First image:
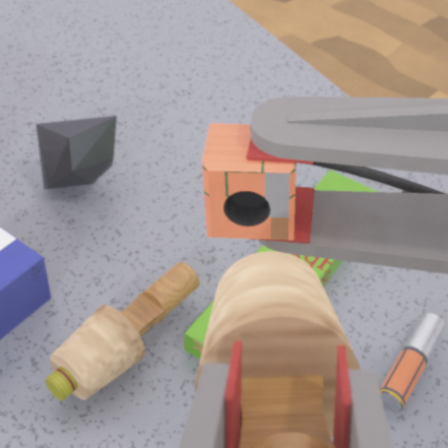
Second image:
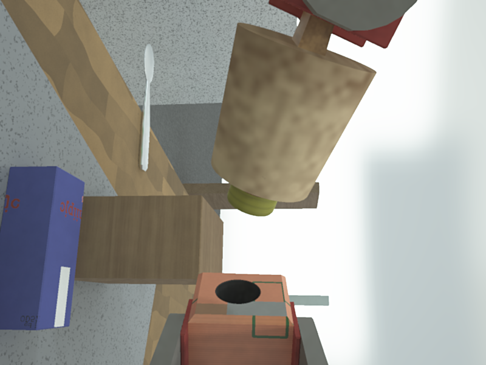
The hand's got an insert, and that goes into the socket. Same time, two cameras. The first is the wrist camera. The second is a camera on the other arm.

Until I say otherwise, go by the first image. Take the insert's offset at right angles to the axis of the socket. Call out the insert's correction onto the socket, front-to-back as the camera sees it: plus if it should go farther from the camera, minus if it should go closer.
+2.4 mm
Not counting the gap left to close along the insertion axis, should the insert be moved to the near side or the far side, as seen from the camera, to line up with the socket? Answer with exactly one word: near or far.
far
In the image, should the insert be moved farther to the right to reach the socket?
No
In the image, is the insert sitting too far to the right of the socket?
Yes
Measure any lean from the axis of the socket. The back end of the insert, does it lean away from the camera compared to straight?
No
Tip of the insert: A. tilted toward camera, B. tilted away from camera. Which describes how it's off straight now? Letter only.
B
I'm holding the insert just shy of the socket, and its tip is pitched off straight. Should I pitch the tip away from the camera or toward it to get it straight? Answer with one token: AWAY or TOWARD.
TOWARD
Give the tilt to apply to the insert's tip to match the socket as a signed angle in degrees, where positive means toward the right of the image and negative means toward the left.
+4°
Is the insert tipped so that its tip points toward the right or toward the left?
Its tip points toward the left.
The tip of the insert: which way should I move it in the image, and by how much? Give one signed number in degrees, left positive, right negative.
-4°
